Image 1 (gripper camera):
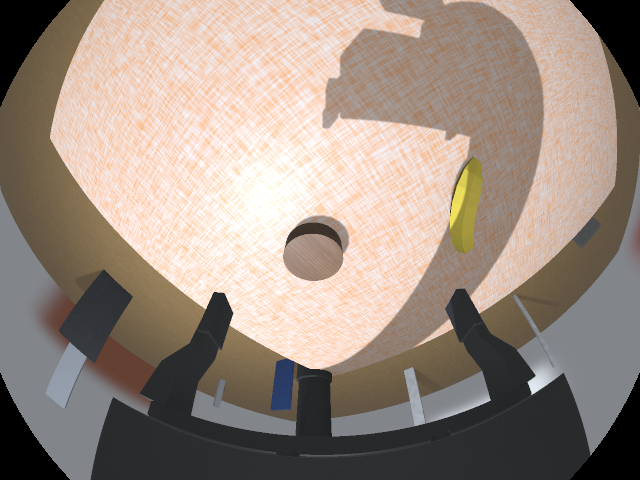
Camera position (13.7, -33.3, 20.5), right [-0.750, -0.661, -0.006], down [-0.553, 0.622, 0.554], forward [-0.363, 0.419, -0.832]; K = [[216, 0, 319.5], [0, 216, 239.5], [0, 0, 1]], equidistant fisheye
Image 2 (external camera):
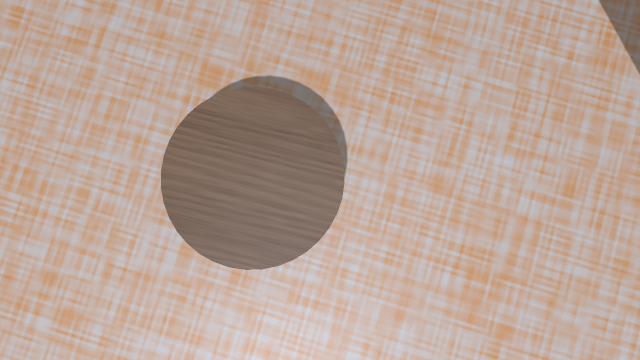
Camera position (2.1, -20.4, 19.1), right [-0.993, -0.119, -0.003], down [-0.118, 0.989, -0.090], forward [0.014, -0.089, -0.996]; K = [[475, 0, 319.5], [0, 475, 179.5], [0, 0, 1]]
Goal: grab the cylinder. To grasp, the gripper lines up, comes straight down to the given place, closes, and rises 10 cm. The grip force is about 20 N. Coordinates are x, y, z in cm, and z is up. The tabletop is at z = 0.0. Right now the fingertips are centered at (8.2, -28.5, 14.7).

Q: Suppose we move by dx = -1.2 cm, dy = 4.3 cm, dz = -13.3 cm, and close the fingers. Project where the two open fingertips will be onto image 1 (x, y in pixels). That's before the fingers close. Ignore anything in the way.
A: (263, 228) and (361, 228)

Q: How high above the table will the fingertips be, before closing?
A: 1.4 cm

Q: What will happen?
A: A finger catches its edge, and pushes it aside.

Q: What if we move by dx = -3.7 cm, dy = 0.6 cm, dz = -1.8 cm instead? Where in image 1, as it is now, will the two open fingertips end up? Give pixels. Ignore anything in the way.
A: (291, 313) and (451, 305)

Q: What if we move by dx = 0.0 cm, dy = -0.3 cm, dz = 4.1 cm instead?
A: (204, 387) and (490, 370)

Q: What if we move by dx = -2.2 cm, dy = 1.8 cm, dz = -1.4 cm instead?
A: (257, 316) and (429, 311)

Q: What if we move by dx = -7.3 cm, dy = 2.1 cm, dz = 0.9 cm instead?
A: (319, 378) and (462, 359)
